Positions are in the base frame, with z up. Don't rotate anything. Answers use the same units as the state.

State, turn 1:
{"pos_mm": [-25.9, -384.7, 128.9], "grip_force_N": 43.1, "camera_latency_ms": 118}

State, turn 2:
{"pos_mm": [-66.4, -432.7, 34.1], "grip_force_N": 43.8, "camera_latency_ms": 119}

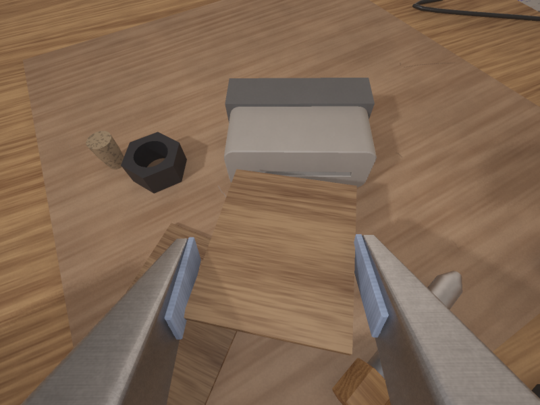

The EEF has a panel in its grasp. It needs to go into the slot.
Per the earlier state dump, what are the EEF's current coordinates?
[-66.4, -432.7, 34.1]
